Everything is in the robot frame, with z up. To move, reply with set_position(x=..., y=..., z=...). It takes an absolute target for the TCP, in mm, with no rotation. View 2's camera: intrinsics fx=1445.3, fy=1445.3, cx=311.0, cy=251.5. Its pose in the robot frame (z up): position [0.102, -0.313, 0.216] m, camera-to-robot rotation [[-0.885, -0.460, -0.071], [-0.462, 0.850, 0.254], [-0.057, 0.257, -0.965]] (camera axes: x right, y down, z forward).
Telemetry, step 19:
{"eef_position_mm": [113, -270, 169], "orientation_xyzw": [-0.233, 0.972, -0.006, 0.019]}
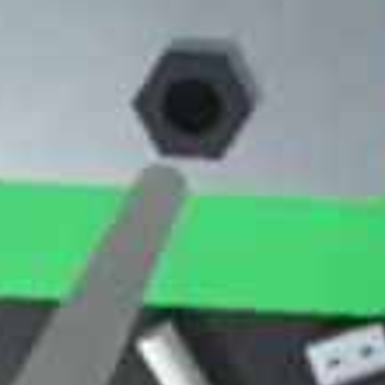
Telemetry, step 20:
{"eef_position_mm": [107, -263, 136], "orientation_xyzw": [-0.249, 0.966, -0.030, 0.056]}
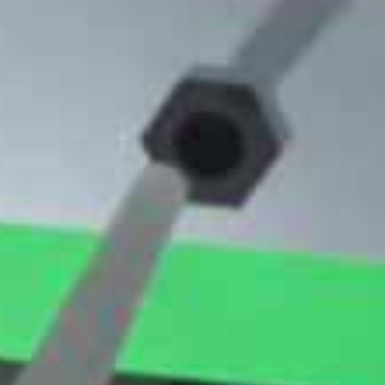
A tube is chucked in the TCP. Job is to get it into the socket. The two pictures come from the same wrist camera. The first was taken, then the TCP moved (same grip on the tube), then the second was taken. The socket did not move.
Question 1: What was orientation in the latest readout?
[-0.249, 0.966, -0.030, 0.056]

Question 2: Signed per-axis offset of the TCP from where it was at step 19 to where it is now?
[-6, 7, -33]
